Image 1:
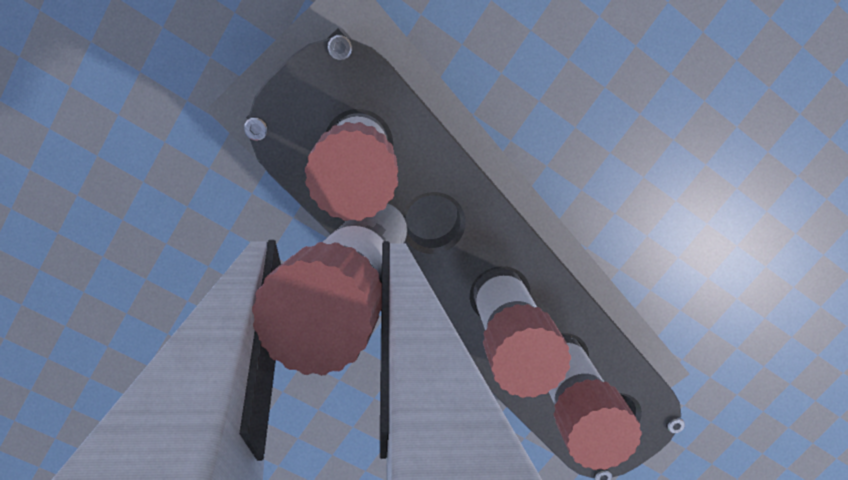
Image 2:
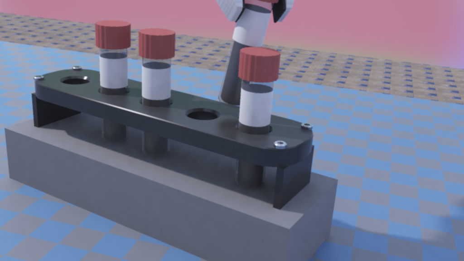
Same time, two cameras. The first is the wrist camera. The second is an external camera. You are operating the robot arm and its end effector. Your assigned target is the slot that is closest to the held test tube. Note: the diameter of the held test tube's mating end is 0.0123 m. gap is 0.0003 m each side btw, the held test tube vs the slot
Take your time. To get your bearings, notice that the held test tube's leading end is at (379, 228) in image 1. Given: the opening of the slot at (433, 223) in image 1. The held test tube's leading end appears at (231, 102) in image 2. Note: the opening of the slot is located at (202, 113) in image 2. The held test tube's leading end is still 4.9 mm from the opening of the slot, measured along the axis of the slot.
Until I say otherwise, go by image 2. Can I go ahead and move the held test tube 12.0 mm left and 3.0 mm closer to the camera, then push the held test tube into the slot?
No. Tilt the held test tube's tail end 10.0 deg left and 3.8 deg farther from the camera, pivoting on its tip. Then make that move, and push it straight in.
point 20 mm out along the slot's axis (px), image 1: (441, 254)
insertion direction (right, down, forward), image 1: [-0.07, -0.33, 0.94]
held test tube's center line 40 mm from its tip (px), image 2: (255, 10)
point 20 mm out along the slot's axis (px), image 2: (204, 67)
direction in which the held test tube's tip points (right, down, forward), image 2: [-0.23, 0.88, 0.41]
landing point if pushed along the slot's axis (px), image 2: (231, 113)
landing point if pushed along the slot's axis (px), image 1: (379, 222)
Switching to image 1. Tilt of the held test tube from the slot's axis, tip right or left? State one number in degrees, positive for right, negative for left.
7.6
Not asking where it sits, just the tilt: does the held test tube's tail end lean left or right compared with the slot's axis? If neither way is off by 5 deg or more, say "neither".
left
